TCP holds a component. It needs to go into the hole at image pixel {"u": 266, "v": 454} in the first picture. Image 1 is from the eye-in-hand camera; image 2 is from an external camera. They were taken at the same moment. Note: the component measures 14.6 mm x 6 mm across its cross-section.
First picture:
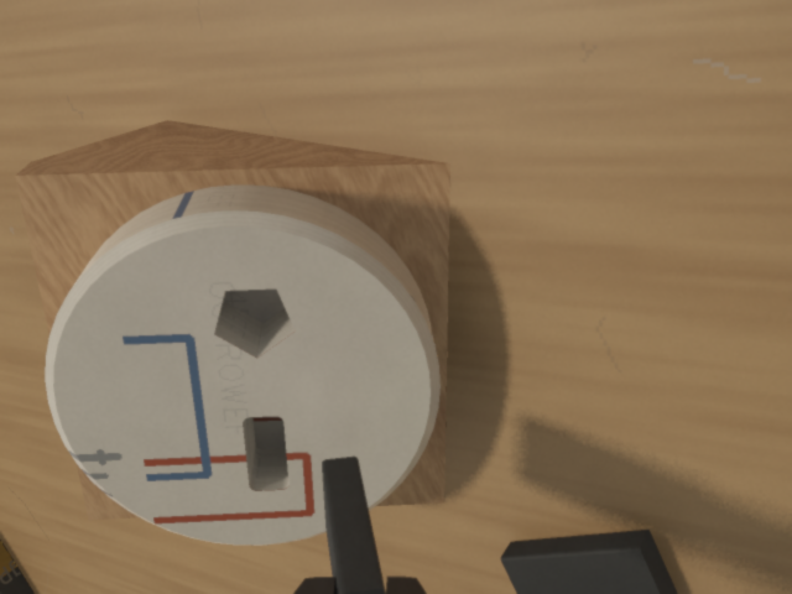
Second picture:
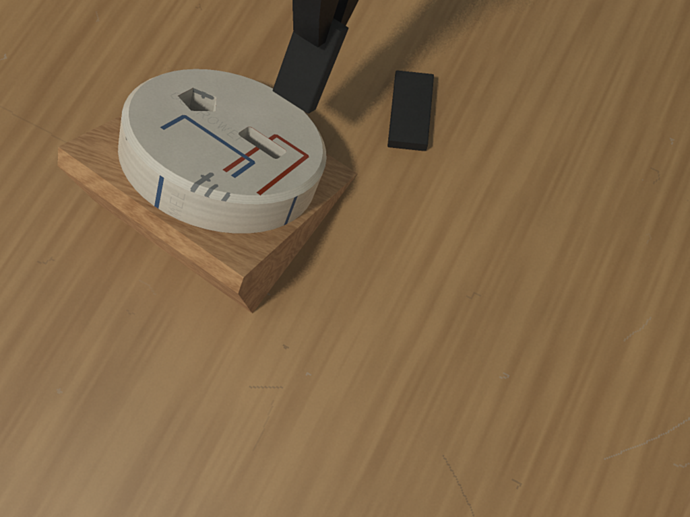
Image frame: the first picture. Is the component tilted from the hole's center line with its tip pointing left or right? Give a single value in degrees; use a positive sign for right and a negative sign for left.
-6
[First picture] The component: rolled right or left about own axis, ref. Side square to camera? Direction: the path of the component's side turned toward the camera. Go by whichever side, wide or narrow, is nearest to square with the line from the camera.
Right
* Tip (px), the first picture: (341, 494)
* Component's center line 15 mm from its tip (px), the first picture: (352, 558)
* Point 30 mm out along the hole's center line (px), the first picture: (249, 579)
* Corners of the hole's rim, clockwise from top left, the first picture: (241, 417), (283, 415), (289, 489), (249, 491)
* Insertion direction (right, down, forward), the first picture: [-0.06, -0.43, 0.90]
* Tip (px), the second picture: (294, 99)
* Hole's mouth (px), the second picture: (262, 142)
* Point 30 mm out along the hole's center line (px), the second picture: (286, 63)
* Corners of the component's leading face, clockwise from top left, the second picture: (271, 90), (280, 86), (316, 109), (308, 114)
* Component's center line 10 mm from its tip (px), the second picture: (304, 73)
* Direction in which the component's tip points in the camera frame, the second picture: [-0.37, 0.70, 0.61]
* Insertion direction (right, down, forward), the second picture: [-0.32, 0.65, 0.69]
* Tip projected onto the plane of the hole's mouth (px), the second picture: (285, 127)
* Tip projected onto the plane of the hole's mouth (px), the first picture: (341, 452)
